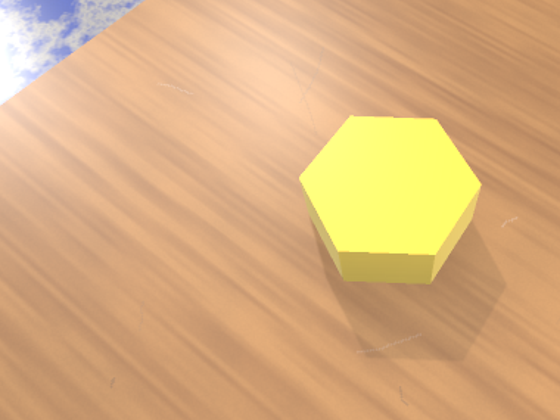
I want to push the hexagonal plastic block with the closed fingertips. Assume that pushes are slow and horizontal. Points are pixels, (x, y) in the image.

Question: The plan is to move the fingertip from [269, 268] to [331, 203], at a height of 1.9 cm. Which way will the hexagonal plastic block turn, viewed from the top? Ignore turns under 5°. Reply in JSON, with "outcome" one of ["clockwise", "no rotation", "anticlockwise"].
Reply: {"outcome": "clockwise"}
